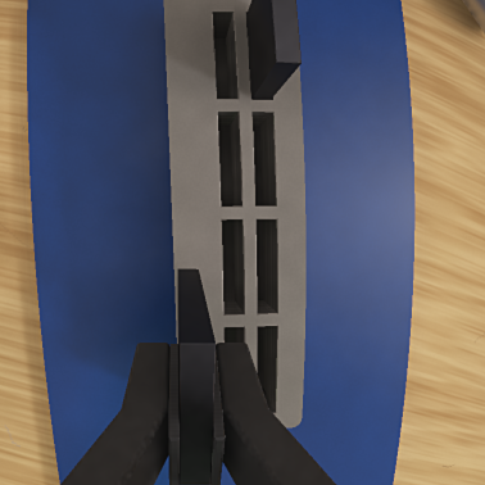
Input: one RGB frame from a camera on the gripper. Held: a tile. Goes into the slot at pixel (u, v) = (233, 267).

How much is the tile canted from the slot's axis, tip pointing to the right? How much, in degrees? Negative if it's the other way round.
0

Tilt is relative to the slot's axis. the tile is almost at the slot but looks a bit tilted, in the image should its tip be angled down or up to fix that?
its tip should be angled down.

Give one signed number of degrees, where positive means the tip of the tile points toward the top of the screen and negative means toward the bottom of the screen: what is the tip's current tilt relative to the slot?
5

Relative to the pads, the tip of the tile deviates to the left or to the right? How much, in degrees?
0°

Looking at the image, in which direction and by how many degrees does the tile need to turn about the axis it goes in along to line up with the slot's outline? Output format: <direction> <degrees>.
counterclockwise 2

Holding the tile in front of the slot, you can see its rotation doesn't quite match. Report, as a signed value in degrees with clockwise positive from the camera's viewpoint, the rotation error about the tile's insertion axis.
+2 degrees

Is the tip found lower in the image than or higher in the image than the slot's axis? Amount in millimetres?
15 mm lower

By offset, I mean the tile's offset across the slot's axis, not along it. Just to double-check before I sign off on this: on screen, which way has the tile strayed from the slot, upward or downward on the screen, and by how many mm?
Downward, 15 mm
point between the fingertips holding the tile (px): x=191, y=368
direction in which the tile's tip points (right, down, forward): [0.00, -0.35, 0.94]

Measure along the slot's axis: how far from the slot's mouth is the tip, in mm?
Hard to tell from nearly end-on: probably 2 to 20 mm. A side view would help.
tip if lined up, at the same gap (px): x=236, y=269
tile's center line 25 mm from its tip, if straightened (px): x=189, y=334
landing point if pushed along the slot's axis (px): x=187, y=312
